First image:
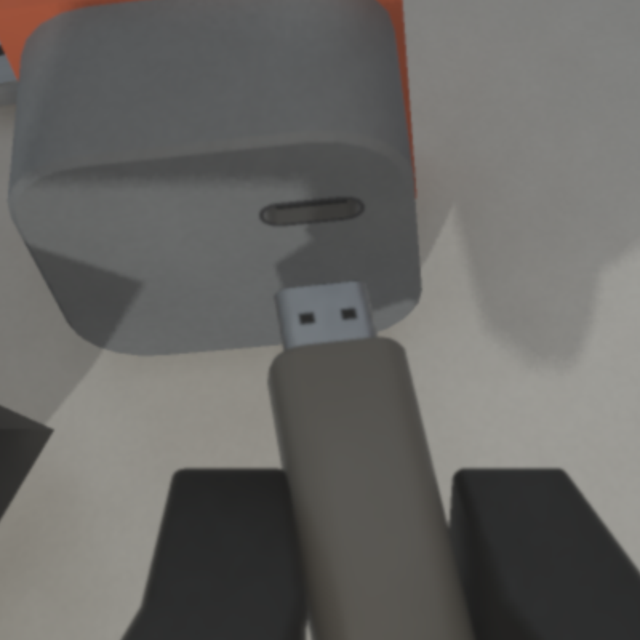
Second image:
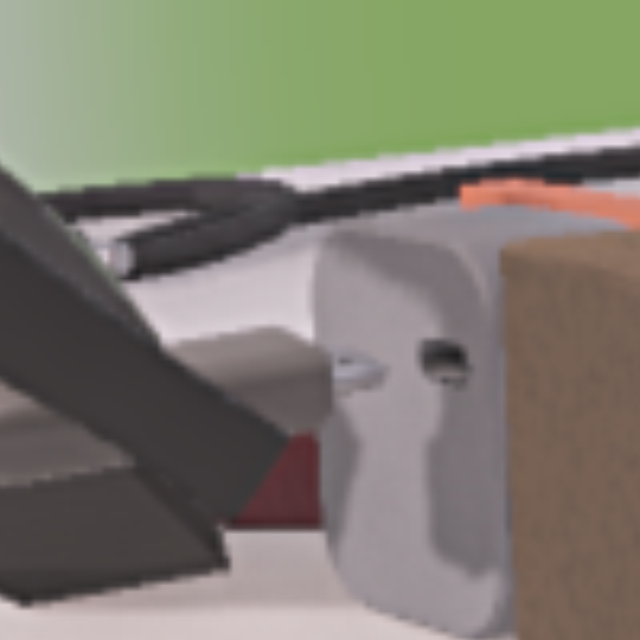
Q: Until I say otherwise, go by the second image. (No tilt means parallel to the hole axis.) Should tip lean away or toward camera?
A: toward
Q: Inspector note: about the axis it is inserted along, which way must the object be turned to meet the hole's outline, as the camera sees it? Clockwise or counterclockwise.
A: counterclockwise
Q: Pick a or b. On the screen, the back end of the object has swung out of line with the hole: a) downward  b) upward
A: a
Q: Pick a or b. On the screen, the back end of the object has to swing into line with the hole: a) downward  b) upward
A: b
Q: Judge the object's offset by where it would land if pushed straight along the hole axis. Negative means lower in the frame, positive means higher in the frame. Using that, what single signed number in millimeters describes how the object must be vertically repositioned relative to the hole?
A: -0.7 mm
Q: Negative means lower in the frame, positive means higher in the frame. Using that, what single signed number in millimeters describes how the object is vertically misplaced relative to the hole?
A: +0.7 mm
